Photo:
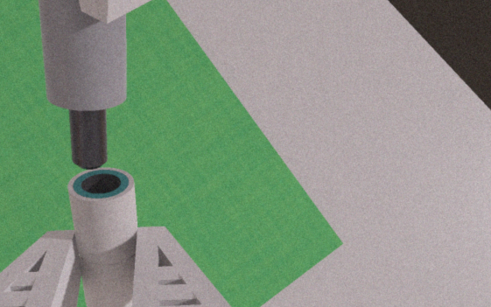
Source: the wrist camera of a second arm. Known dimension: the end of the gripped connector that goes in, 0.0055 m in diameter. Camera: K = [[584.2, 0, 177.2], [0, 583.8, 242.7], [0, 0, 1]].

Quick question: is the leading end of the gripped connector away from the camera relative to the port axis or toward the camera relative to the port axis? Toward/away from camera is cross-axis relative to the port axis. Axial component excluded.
away

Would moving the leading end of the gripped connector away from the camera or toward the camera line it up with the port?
toward

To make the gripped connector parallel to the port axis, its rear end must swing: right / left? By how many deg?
4° left

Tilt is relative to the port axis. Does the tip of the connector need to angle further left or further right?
Further right

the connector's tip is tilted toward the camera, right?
yes

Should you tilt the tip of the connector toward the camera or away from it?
away

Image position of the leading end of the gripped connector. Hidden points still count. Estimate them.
(90, 164)

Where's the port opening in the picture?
(101, 183)

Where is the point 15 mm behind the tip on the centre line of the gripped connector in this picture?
(85, 68)

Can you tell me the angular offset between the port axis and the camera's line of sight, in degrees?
60

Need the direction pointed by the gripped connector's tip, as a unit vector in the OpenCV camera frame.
[-0.04, 0.83, 0.56]

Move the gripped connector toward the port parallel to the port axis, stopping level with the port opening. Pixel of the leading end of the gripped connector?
(91, 177)
